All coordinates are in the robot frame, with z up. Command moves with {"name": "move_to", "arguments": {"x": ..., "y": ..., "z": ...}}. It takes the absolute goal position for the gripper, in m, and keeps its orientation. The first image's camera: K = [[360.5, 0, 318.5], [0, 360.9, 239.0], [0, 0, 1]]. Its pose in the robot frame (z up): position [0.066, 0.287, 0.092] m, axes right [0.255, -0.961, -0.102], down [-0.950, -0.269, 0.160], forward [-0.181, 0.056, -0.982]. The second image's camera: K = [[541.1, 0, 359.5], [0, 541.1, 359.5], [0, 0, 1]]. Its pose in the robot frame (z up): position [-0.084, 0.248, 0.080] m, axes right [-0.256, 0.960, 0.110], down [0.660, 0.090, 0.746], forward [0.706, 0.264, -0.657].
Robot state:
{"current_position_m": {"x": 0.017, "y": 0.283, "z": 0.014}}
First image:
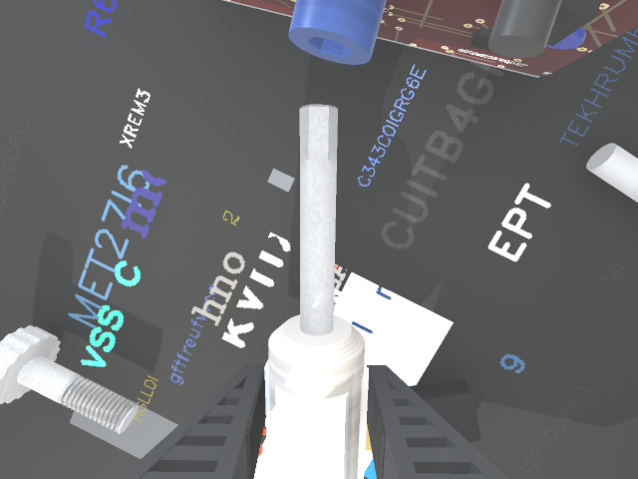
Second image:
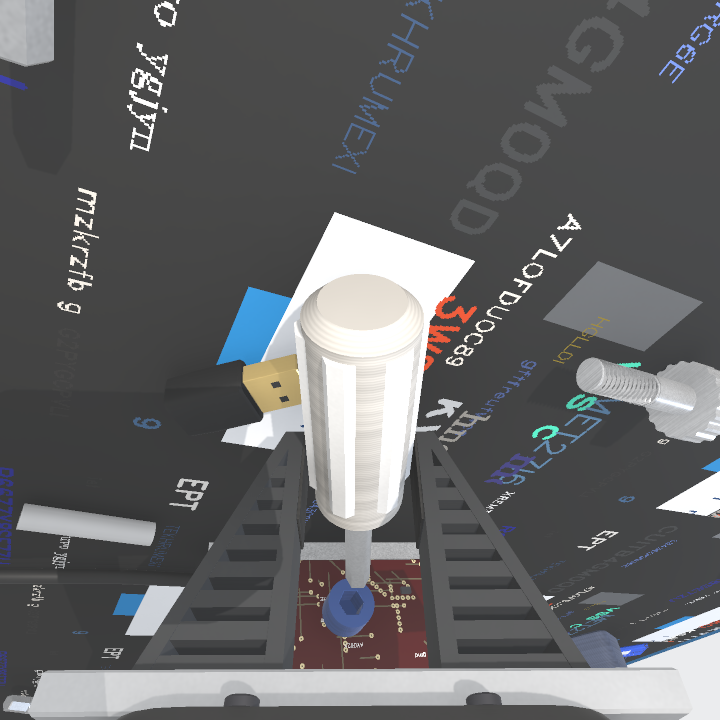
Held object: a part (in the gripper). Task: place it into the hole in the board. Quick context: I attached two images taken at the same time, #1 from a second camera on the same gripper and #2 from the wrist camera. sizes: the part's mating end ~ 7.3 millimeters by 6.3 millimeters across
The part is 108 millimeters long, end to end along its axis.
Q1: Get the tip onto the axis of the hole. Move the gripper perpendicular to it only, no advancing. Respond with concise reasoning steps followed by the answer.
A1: Now at {"x": 0.017, "y": 0.283, "z": 0.014}
Move by {"x": 0.000, "y": 0.000, "z": 0.004}
x: 0.017 + 0.000 = 0.017
y: 0.283 + 0.000 = 0.283
z: 0.014 + 0.004 = 0.018
=> {"name": "move_to", "arguments": {"x": 0.017, "y": 0.283, "z": 0.018}}
